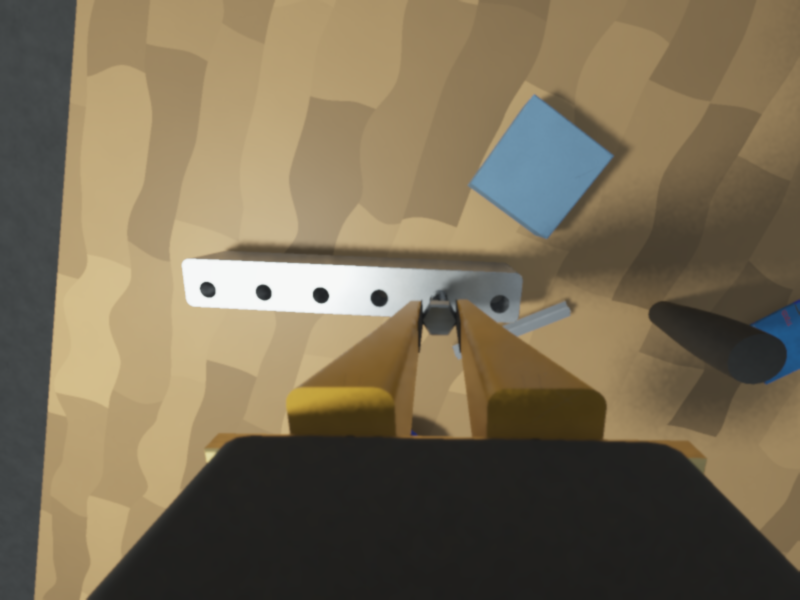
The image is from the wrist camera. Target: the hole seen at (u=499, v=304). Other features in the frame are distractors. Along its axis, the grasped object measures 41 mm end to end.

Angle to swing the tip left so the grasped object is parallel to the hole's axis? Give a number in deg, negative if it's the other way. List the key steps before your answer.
Tip at (439,297)
30 mm back along its center line: (439,313)
If it were straight, that would be at (439,312)
The difference has a component of 0.8 px left
At about 1.98 px/mm, that's 0.8 / 1.98 = 0.4 mm
Its rear end leans asin(0.4 / 30) = 1° that way, so its tip points right
=> 1
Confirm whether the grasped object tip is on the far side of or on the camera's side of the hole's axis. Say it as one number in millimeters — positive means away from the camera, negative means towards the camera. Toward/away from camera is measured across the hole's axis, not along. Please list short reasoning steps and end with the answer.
Tip at (439,297), hole at (499,304)
Gap along the axis ≈ 0.3 mm
Pushed straight in, it lands at (439,297)
Its miss has a component of 24.9 px towards the camera
Scale that way ≈ 1.66 px/mm
Offset = 24.9 / 1.66 = 15.0 mm
=> -15.0
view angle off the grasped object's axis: 16 deg
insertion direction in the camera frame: [0.08, -0.26, 0.96]
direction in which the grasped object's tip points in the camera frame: [0.08, -0.28, 0.96]
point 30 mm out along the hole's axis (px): (509,319)
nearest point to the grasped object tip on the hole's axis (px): (499,304)
